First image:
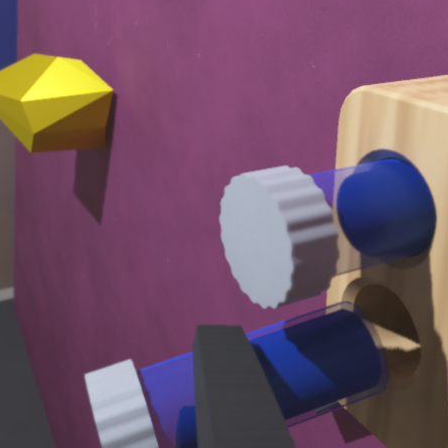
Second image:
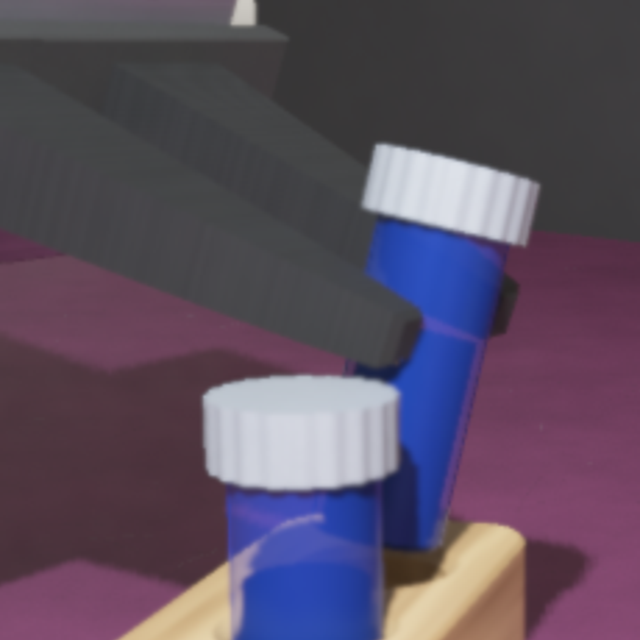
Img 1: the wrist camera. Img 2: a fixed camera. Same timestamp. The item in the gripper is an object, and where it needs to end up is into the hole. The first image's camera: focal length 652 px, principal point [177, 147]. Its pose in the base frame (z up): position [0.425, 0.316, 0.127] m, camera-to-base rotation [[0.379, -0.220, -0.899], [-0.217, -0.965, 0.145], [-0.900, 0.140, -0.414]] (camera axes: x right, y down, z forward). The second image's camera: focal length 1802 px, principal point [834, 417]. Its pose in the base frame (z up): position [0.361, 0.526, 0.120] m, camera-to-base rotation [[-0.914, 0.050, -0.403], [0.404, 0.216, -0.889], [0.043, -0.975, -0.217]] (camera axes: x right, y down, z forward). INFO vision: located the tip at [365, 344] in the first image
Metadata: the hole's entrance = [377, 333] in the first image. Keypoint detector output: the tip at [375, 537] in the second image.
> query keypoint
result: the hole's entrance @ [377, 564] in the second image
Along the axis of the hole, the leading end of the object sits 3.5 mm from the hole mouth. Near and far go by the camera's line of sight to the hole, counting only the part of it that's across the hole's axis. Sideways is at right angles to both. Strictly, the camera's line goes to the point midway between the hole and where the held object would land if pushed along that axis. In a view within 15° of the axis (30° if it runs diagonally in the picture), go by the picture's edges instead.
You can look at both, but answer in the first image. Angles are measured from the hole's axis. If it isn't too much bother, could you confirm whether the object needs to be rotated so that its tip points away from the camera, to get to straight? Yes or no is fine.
Yes
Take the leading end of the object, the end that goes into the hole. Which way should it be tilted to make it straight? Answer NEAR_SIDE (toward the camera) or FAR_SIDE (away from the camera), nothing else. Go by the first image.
FAR_SIDE
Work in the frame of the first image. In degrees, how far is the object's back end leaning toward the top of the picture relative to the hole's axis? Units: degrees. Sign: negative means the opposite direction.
-0.8
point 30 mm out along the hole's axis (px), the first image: [241, 378]
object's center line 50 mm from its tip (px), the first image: [106, 436]
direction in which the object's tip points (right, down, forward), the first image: [0.95, -0.26, 0.20]
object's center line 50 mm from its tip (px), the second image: [458, 170]
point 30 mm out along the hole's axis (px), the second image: [374, 343]
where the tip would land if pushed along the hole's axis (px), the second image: [375, 562]
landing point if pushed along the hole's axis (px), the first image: [379, 339]
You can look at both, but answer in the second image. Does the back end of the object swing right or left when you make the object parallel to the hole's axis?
left
